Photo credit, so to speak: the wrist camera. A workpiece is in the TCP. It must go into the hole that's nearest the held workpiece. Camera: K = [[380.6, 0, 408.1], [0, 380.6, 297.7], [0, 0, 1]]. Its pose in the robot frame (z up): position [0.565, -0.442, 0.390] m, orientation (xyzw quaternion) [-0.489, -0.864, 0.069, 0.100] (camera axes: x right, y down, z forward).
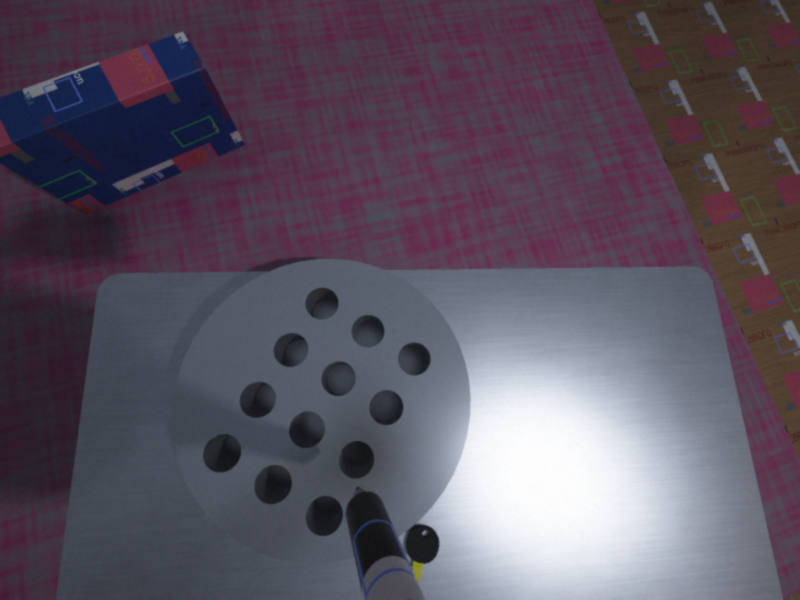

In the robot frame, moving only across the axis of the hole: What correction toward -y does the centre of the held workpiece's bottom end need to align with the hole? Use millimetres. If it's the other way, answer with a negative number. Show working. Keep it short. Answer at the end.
Move to the right ≈ -1.5 mm, along [-0.50, 0.86, 0.00]
Move toward the bottom of the picture ≈ -4.9 mm, along [0.86, 0.50, 0.00]
y: -1.5 × 0.86 + -4.9 × 0.5 = -3.7 mm
Answer: 3.7
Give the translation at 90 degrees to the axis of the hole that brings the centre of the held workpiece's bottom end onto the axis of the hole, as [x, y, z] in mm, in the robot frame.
[-3.4, -3.8, 0.0]
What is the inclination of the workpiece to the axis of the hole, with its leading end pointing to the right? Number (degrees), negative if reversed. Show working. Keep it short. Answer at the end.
Leading end at (357, 488)
50 mm back along its center line: (379, 557)
If it were straight, that would be at (353, 532)
The difference has a component of 26.8 px to the right
At about 3.34 px/mm, that's 26.8 / 3.34 = 8.0 mm
Its tail end leans asin(8.0 / 50) = 9° that way, so its leading end points to the left
Answer: -9
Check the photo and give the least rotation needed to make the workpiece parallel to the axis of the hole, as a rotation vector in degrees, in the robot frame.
[12, -3, 0]
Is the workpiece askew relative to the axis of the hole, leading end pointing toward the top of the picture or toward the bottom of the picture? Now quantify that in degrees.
up, 9 degrees
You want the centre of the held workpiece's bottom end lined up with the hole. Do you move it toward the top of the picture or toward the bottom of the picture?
up
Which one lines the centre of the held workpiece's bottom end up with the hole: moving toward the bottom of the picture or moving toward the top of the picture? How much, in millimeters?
up, 4.9 mm
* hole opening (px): (356, 459)
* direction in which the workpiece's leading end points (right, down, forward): [-0.26, 0.06, 0.96]
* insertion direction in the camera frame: [-0.11, 0.22, 0.97]
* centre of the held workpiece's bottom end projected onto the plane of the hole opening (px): (359, 469)
